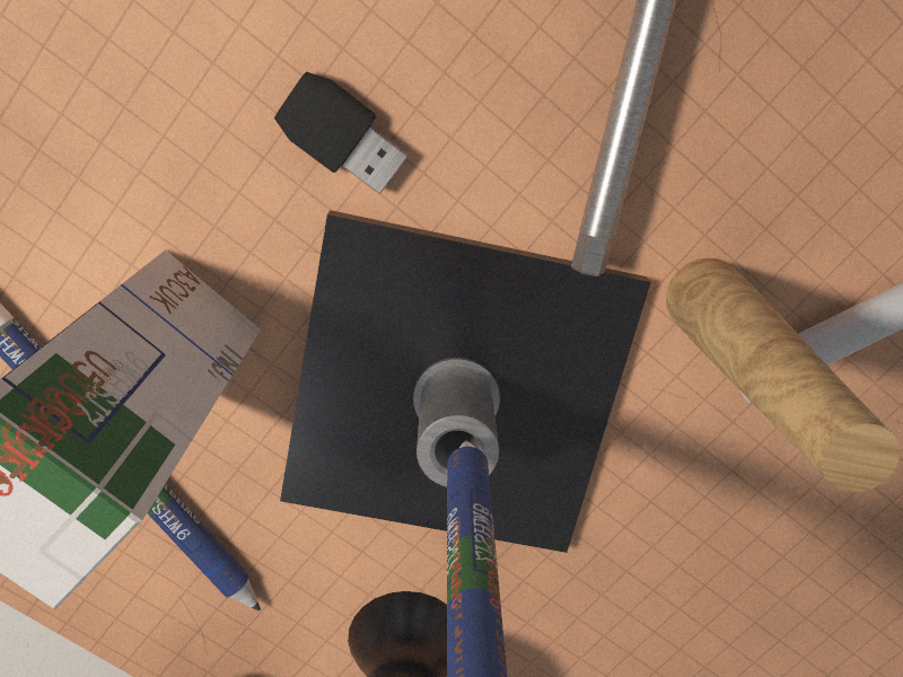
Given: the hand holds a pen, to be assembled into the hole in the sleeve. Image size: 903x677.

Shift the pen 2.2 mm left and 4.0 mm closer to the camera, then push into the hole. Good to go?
Not yet. That move goes the wrong way. Move the pen 2.2 mm left and 4.0 mm farther from the camera. Then push it straight in.
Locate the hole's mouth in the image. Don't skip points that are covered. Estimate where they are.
(457,453)
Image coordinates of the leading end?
(466,441)
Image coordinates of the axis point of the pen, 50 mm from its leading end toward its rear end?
(472,570)
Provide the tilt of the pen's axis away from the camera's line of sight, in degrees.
28°
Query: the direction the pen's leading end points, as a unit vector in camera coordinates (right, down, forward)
[-0.01, -0.35, 0.94]
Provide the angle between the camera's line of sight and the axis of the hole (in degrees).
29°
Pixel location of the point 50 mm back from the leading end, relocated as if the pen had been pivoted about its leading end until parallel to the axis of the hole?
(472,570)
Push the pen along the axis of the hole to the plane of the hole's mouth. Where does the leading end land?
(466,438)
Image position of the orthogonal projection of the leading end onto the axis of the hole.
(457,456)
